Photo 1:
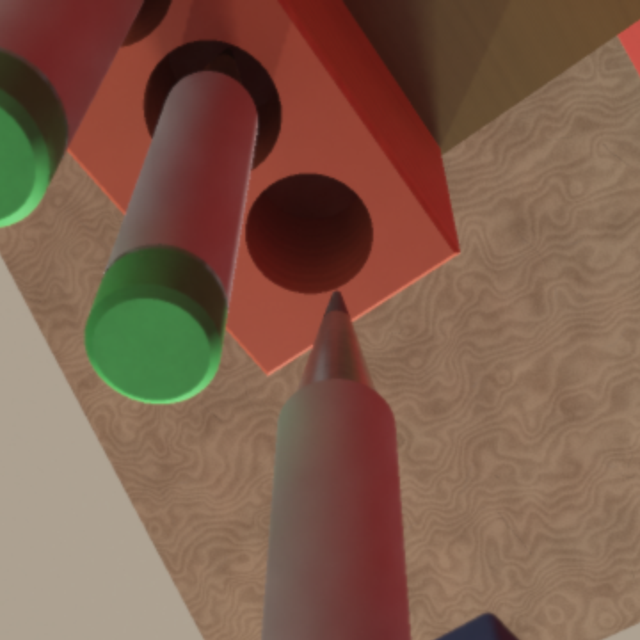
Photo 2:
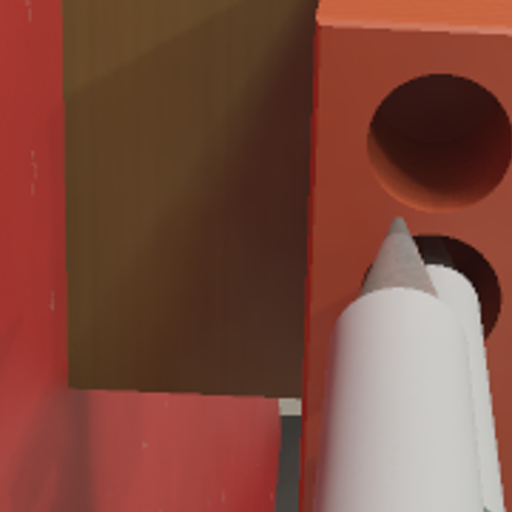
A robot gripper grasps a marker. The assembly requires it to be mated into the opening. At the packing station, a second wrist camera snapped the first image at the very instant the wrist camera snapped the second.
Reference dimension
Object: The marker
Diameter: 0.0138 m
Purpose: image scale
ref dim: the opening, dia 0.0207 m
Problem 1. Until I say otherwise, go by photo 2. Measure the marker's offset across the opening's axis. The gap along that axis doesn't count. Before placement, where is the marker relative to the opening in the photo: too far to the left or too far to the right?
It's too far to the left.
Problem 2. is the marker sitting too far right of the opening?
no
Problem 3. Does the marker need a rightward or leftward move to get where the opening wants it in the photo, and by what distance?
Rightward, 6 mm
